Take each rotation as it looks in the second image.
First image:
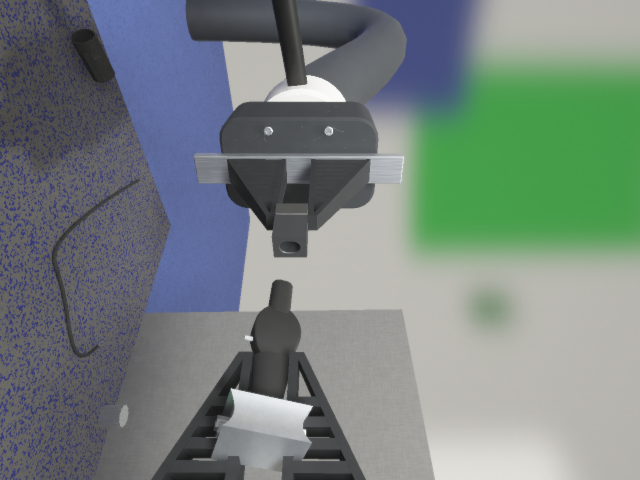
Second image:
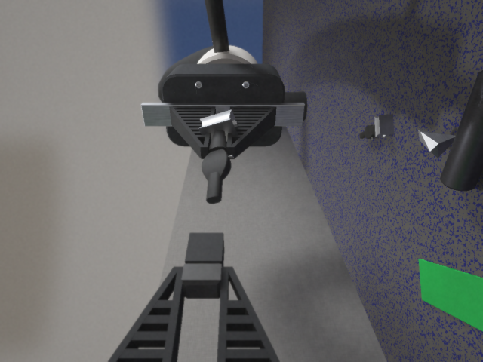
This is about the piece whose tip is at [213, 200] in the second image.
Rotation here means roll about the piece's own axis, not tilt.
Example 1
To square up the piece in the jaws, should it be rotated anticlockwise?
no
